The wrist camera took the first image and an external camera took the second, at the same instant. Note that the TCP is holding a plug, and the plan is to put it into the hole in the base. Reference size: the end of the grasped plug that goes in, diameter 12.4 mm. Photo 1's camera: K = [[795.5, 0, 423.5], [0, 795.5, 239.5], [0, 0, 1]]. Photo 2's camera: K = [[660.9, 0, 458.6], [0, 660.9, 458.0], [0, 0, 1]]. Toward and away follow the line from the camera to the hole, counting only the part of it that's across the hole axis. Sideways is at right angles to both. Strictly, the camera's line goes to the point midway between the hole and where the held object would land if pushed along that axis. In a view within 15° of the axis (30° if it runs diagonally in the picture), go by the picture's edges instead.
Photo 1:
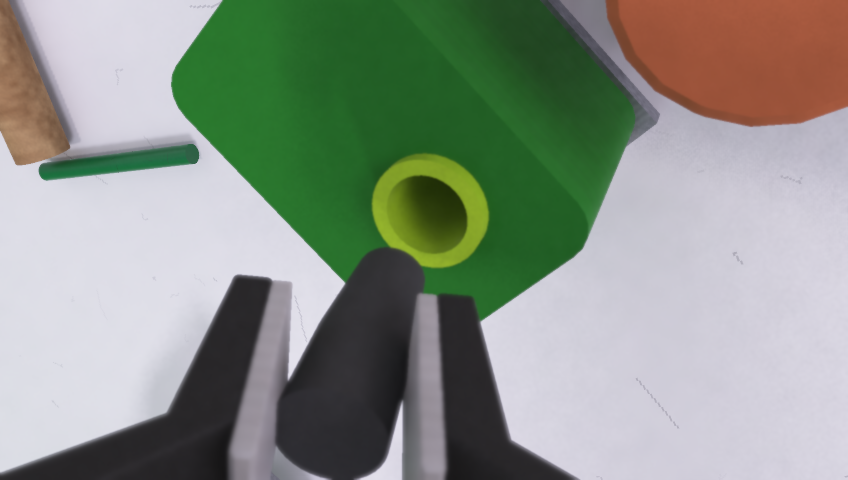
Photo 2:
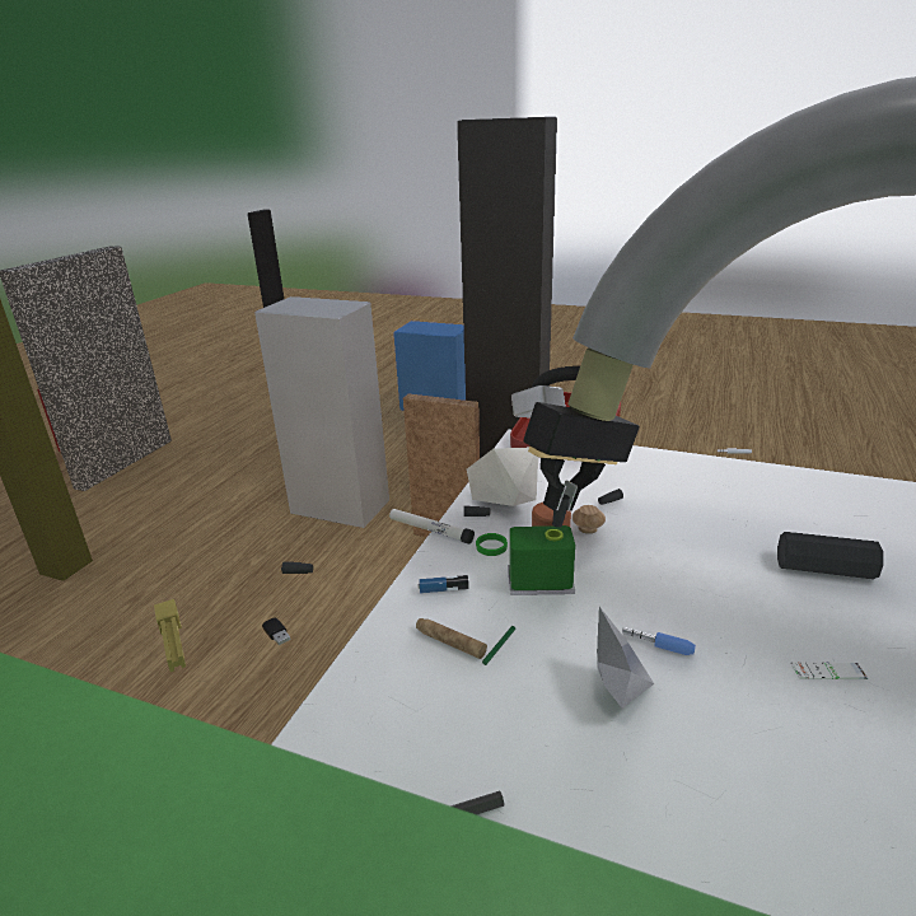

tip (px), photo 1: [391, 276]
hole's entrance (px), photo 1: [426, 215]
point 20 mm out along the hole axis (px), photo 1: [372, 280]
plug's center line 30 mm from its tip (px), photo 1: [332, 427]
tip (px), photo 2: [557, 525]
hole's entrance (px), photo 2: [554, 534]
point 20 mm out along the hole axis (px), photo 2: [554, 517]
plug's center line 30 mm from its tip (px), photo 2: [562, 497]
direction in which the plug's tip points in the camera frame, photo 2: [-0.13, 0.92, 0.37]
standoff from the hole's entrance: 12.4 mm
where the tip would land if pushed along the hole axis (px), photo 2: [556, 535]
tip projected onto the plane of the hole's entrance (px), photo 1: [422, 237]

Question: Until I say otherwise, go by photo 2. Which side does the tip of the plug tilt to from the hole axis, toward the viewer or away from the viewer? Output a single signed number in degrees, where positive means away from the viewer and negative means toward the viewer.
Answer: -7

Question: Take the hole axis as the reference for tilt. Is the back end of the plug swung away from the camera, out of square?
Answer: Yes

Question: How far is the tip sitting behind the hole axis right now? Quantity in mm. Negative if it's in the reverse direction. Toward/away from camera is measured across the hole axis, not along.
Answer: -2.9

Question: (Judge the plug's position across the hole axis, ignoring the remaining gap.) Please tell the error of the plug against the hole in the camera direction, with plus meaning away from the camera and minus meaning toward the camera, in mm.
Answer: -2.9 mm

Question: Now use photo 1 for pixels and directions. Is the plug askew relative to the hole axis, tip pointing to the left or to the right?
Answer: left
